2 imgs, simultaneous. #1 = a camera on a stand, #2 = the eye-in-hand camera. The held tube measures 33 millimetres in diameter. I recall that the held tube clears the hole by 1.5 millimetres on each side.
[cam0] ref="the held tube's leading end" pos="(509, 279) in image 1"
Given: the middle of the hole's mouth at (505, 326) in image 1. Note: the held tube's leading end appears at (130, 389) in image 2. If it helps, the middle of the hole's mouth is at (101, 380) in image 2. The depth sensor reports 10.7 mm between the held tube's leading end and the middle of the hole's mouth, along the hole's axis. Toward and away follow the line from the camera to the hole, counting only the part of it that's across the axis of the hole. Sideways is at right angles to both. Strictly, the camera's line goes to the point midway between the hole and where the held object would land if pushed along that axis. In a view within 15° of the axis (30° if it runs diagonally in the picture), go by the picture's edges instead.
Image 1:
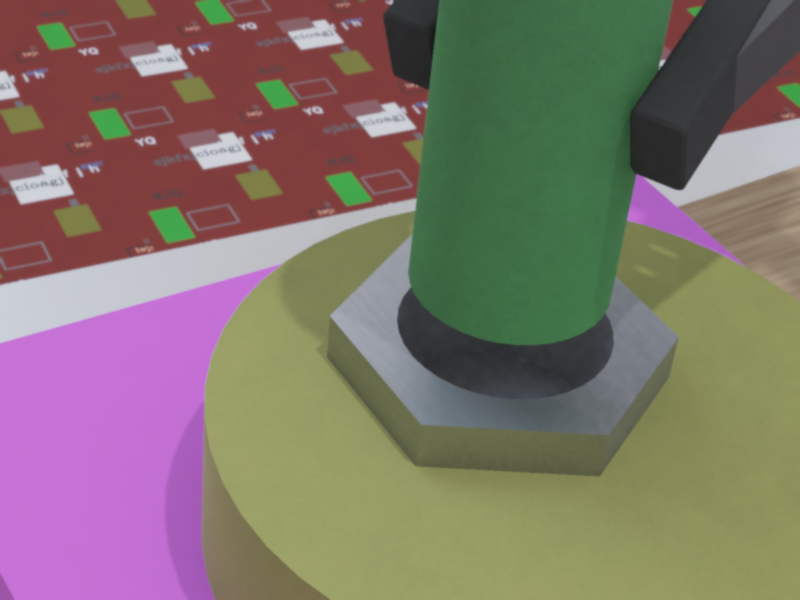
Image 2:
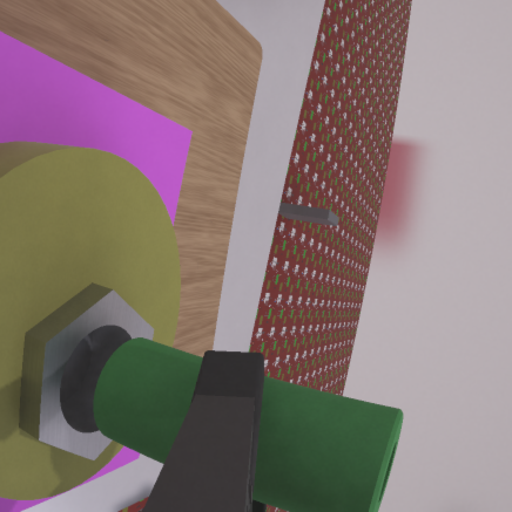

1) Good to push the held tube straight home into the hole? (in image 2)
Yes. It's lined up and straight, so guide it straight in.
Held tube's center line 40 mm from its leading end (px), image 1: (544, 65)
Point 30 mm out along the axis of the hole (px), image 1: (529, 176)
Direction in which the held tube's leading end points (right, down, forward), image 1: [-0.09, 0.79, 0.61]
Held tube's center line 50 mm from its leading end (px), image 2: (286, 445)
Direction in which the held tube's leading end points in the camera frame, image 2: [-0.93, -0.13, 0.34]
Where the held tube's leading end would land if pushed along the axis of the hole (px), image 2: (103, 378)
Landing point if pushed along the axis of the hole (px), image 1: (501, 330)
